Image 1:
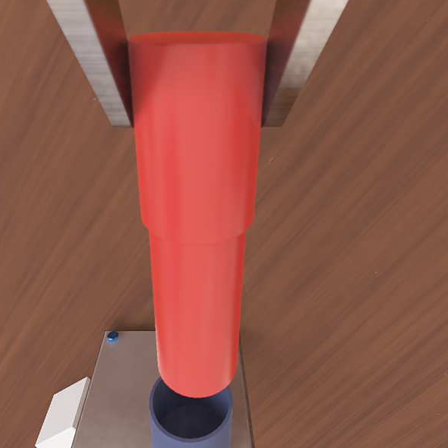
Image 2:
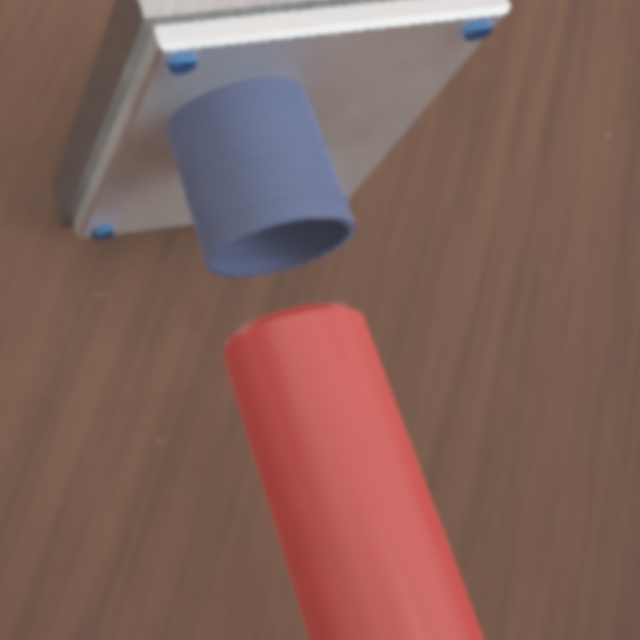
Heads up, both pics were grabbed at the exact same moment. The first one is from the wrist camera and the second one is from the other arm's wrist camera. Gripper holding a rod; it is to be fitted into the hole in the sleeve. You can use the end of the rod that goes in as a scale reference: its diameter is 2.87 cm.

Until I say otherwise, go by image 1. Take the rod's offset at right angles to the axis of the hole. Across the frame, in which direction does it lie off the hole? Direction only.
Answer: right

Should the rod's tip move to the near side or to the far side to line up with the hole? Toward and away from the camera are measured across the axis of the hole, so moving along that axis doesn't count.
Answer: Near side

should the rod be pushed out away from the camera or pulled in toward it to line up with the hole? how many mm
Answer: pulled in toward the camera, 2.4 mm

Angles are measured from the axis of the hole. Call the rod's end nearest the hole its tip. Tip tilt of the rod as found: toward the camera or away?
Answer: As found, the tip is tilted 2° away from the camera.

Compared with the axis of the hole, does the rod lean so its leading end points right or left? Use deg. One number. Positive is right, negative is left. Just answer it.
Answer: 0

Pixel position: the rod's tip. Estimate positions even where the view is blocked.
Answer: [197, 363]

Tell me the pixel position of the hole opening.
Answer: [190, 398]

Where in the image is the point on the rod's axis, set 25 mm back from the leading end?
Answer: [197, 312]

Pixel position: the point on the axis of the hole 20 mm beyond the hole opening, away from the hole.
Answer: [190, 360]

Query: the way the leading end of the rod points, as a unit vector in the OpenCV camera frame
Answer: [0.00, 0.90, 0.43]

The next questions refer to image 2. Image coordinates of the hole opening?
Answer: [280, 247]

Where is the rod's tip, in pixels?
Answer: [289, 327]

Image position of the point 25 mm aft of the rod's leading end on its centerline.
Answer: [331, 452]

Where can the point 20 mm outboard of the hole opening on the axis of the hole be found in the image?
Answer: [310, 341]

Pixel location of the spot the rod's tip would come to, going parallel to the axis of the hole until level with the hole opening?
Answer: [265, 253]

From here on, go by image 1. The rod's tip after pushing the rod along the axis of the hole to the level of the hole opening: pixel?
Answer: [197, 392]

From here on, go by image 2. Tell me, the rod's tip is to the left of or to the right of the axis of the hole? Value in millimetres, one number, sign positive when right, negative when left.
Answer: -3.2

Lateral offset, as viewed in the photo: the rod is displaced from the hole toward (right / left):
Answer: Left
